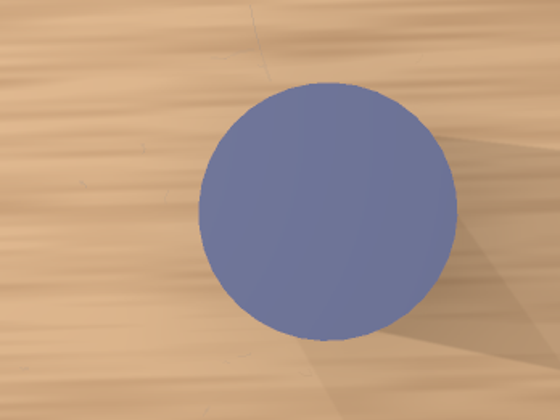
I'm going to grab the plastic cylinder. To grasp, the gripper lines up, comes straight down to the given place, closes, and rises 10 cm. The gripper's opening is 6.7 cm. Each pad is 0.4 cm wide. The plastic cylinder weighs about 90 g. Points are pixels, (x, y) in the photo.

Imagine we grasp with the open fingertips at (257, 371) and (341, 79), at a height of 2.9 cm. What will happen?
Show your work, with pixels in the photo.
Way in: clear.
The fingers overlap it by 2.1 cm from their tips.
Width at the pads: 4.9 cm
Once gripped, the pads press on it about 10° from head-on.
Weight: about 90 g
Center of mass: (336, 217), 0.7 cm horizontally from the middle of where it's gripped
The pads can hold that.
Answer: It's held firmly, and lifts cleanly.
